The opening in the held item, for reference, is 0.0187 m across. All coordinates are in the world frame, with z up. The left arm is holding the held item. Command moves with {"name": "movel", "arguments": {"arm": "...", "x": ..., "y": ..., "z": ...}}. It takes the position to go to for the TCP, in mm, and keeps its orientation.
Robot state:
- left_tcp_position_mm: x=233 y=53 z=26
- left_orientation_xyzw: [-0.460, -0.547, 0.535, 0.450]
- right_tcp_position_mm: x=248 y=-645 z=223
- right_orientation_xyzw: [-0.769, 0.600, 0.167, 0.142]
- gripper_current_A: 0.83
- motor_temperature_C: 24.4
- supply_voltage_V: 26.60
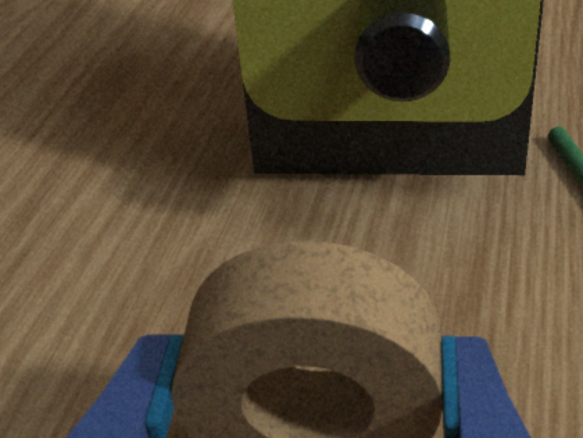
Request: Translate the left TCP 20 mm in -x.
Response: {"name": "movel", "arguments": {"arm": "left", "x": 213, "y": 53, "z": 26}}
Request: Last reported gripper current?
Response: 0.83 A
